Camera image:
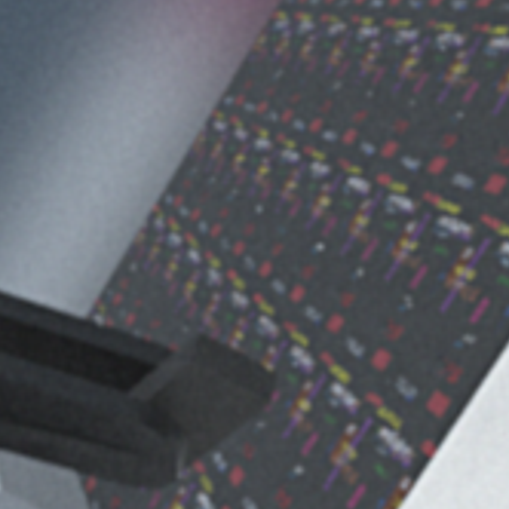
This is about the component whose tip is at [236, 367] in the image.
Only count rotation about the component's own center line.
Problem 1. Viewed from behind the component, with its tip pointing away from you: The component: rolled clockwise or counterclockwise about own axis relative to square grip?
Clockwise
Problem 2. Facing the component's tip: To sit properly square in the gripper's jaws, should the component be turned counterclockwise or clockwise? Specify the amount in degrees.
5.9 degrees clockwise
